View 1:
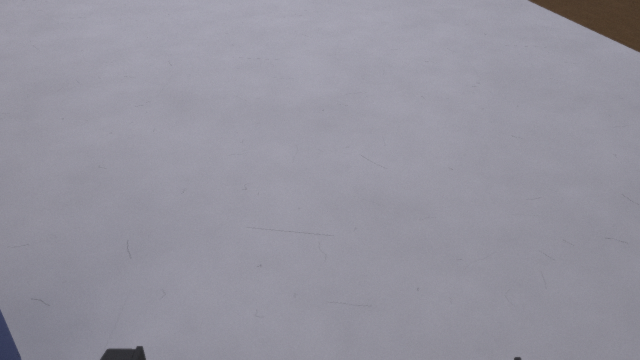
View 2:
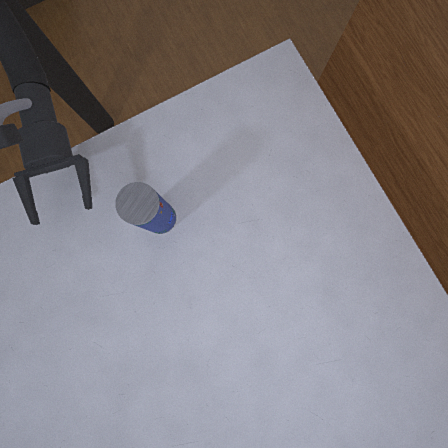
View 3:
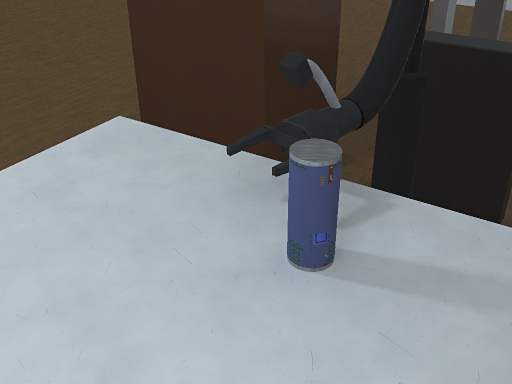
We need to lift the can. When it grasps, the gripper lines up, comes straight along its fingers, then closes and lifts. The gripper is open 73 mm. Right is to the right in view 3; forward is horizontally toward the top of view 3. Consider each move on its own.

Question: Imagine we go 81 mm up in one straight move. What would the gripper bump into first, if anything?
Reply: Nothing

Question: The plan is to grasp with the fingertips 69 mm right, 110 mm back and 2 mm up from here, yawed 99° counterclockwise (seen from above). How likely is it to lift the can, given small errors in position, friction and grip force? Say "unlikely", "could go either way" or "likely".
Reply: likely

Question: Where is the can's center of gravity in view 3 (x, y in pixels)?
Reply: [313, 206]

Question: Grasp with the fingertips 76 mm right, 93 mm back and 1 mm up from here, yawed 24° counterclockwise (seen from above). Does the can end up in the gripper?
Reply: No.

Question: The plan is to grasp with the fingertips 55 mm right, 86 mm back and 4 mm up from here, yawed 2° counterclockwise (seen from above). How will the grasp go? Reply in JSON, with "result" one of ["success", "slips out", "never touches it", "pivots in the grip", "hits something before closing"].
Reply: {"result": "hits something before closing"}

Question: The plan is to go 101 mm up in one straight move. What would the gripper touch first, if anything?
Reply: Nothing
